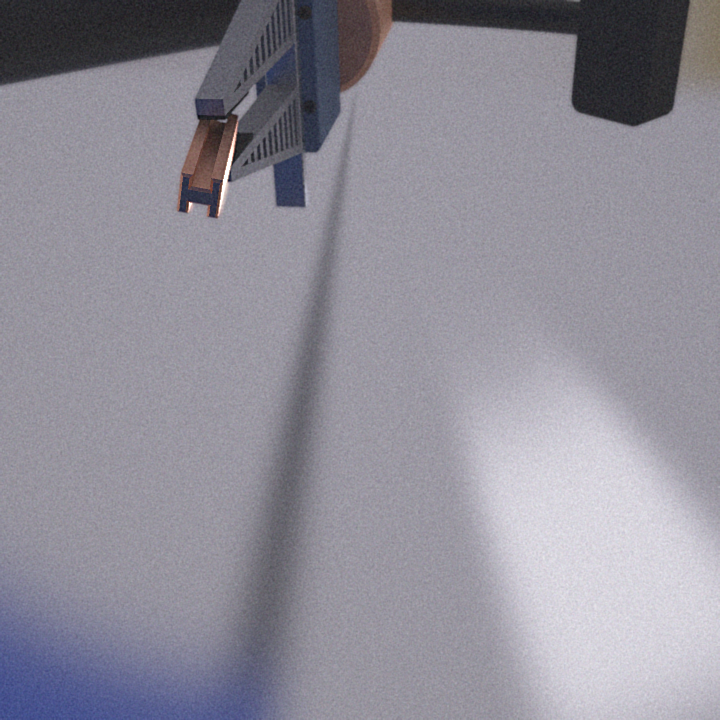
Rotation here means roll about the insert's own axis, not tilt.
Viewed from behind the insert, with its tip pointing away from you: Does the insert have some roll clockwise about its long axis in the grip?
no
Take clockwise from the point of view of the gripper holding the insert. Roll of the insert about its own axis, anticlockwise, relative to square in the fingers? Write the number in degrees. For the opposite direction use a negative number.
+13
